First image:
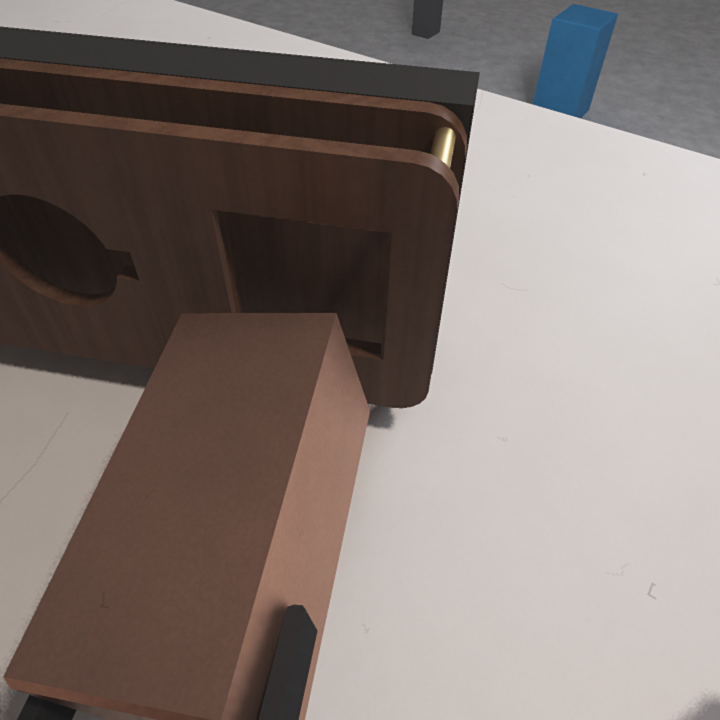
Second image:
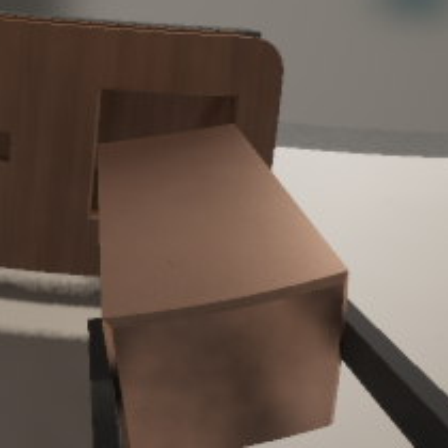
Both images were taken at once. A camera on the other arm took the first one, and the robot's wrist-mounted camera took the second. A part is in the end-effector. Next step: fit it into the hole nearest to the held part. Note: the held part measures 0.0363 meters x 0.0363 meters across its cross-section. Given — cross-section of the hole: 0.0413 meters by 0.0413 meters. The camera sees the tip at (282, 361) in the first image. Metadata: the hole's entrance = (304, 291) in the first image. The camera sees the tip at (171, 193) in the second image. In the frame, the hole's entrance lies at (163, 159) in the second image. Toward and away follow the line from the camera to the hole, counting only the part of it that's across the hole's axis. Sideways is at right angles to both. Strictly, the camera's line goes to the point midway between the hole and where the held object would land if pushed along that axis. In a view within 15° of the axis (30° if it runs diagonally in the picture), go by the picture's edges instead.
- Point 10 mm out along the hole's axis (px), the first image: (294, 317)
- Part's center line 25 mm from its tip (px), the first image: (252, 453)
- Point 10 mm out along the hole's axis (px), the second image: (167, 168)
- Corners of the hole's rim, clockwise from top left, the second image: (101, 89), (235, 96), (220, 220), (90, 216)
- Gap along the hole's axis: 21.6 mm
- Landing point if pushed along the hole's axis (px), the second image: (162, 169)
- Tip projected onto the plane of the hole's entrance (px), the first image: (305, 301)
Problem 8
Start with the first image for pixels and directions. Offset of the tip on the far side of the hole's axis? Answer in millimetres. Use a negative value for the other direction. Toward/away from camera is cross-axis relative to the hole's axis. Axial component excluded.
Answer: +3.3
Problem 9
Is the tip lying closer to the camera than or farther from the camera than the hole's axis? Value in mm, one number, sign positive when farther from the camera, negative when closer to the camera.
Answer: +3.3
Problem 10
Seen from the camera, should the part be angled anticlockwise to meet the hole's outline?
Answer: No
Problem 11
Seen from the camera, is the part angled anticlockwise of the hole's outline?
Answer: Yes
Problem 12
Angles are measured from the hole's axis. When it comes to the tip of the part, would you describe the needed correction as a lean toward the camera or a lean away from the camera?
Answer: Away
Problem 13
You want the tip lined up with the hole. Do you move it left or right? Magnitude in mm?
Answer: 1.2 mm left
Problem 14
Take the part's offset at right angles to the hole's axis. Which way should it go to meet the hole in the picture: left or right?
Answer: Left
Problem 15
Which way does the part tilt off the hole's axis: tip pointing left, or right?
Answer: Left
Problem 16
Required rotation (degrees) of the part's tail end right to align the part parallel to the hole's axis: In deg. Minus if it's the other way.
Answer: -2
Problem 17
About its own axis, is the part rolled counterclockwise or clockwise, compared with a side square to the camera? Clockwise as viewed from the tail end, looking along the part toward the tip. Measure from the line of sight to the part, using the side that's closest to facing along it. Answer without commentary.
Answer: Counterclockwise
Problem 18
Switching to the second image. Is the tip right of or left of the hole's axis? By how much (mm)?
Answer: 1.5 mm left
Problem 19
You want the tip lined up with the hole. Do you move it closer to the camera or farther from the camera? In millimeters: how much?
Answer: 3.2 mm closer
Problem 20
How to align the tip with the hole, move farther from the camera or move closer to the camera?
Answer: Closer
